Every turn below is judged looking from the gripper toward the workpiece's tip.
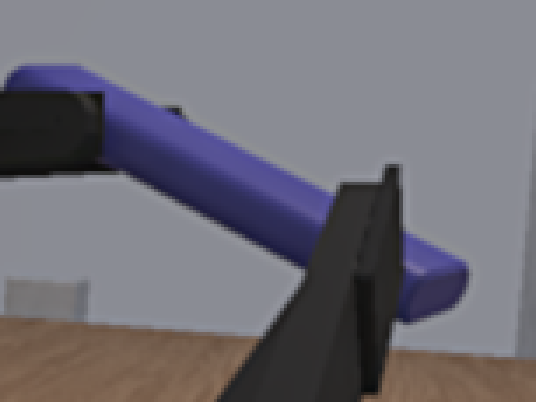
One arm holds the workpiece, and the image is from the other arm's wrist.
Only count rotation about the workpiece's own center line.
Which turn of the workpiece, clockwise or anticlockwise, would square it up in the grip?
anticlockwise

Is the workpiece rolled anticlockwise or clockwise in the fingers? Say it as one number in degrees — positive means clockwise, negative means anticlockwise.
9.1
